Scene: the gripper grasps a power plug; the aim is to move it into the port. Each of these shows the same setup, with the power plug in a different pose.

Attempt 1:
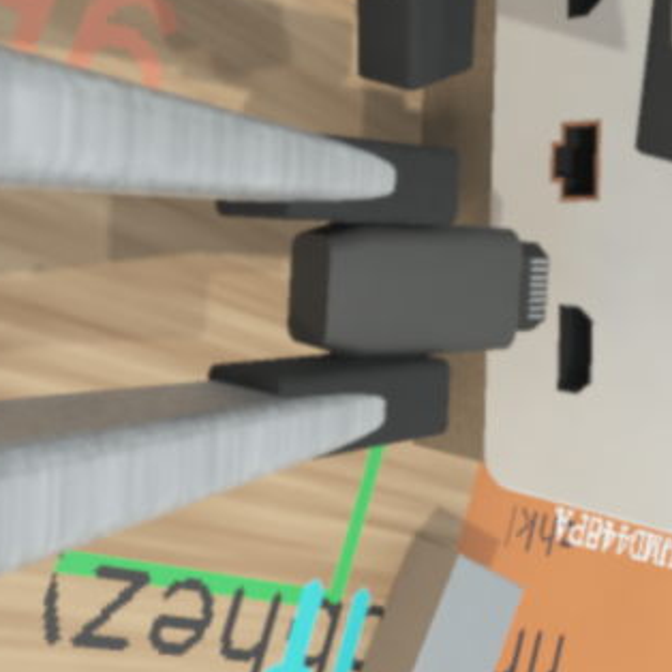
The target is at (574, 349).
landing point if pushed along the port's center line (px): (572, 285)
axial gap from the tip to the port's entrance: 9.9 mm

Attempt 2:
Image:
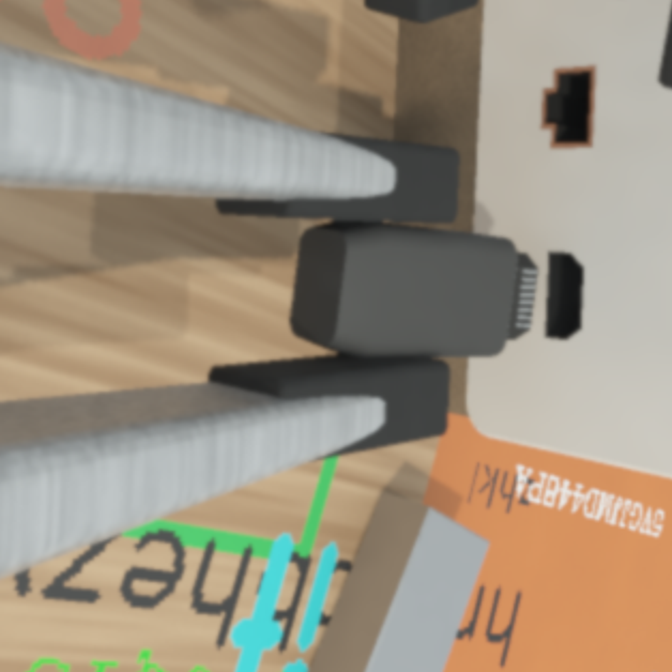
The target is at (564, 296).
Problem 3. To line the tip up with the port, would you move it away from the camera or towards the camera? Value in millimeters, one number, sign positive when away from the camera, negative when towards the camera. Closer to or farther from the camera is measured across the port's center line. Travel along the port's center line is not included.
-3.2
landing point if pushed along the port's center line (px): (549, 294)
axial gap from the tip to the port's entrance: 8.3 mm

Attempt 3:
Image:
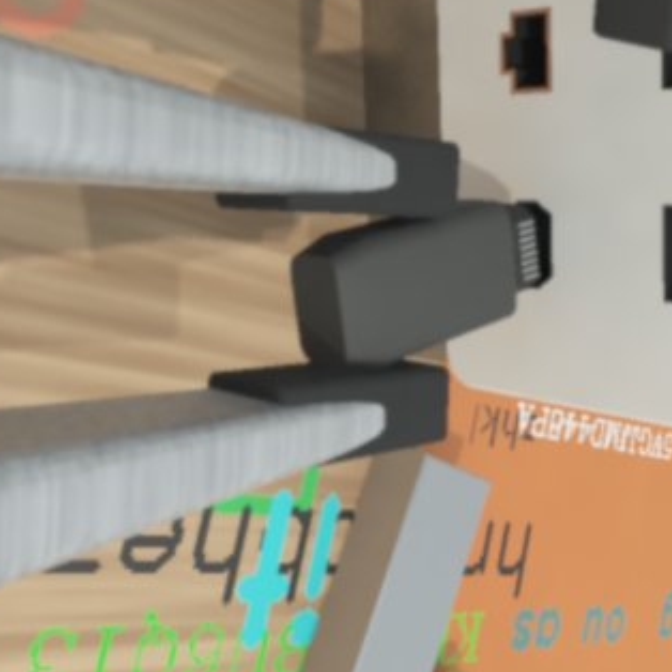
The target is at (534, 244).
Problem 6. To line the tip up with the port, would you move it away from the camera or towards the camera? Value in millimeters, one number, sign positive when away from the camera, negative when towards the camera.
0.0
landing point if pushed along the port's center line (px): (534, 244)
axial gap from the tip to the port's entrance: 3.5 mm

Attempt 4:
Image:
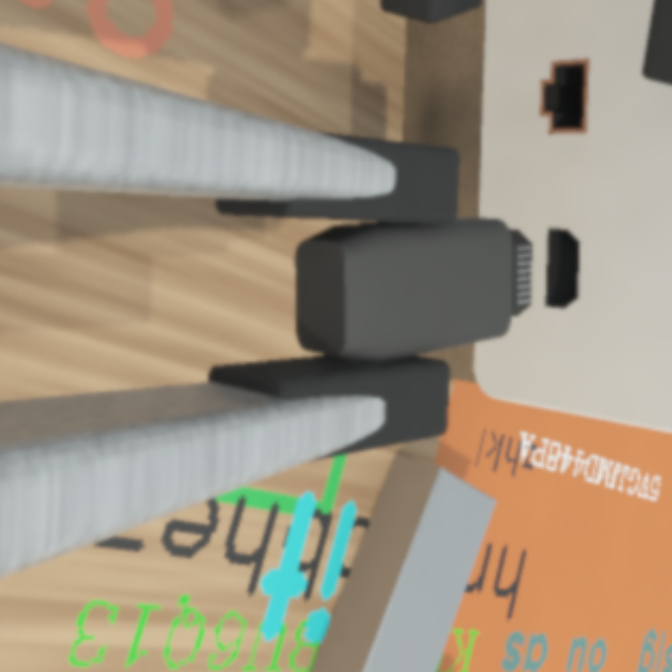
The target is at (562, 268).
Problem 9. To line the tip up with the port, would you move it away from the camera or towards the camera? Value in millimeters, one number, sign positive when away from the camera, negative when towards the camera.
+6.4
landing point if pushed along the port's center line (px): (591, 268)
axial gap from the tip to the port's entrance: 22.0 mm

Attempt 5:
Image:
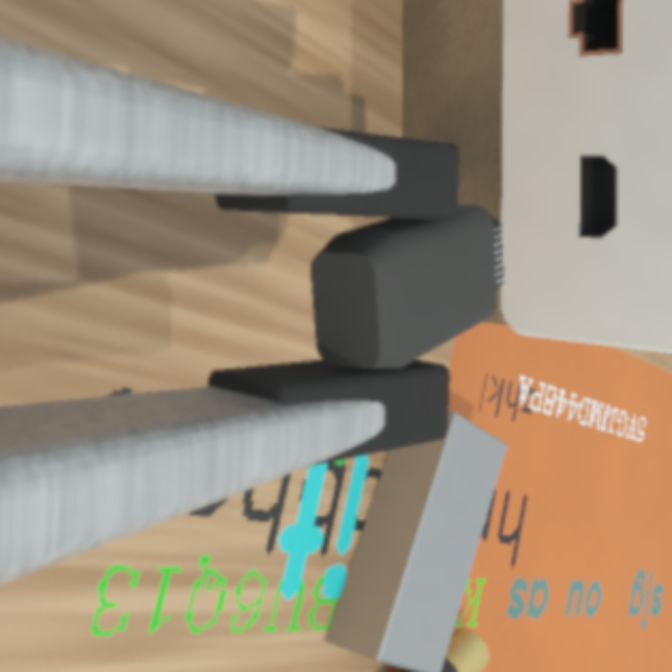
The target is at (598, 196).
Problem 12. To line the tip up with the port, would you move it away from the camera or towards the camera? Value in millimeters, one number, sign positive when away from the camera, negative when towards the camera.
-10.9
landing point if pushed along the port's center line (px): (549, 245)
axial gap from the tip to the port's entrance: 20.8 mm
